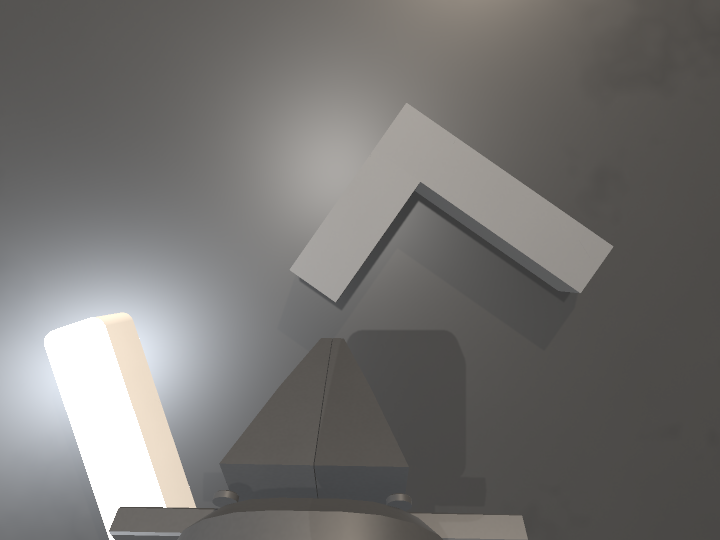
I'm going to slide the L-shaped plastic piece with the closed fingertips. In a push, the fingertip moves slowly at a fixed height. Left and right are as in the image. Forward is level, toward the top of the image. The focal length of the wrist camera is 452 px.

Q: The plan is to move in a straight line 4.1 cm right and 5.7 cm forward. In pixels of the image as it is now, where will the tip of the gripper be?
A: [462, 174]

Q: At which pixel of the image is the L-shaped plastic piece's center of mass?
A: [437, 211]

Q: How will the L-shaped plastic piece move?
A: It slides along with almost no turn.
